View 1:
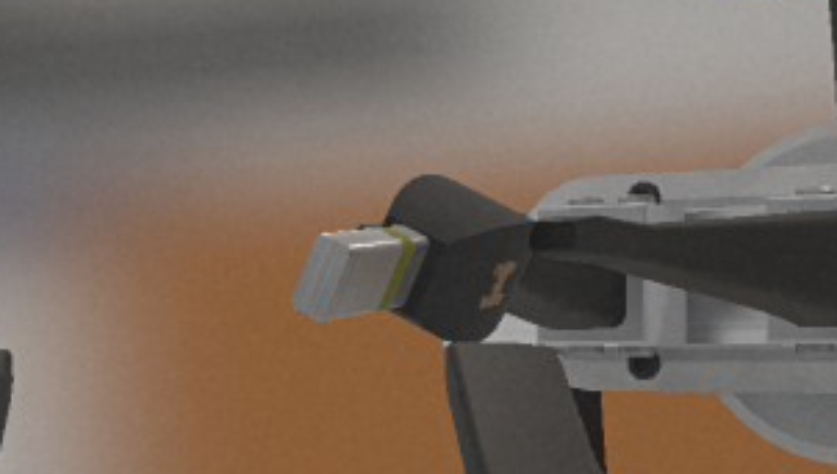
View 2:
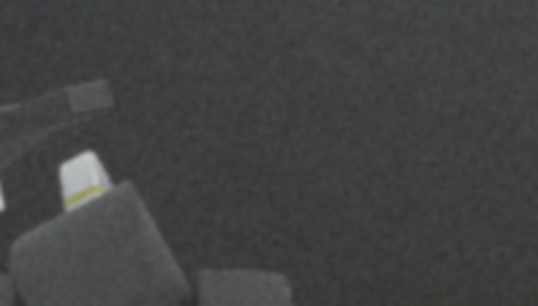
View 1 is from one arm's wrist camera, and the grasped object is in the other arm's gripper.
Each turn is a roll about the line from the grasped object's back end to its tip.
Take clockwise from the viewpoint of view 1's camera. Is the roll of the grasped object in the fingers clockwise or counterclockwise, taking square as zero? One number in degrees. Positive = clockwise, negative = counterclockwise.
27

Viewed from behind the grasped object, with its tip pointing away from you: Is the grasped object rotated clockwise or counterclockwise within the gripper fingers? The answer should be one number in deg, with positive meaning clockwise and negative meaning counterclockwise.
-27
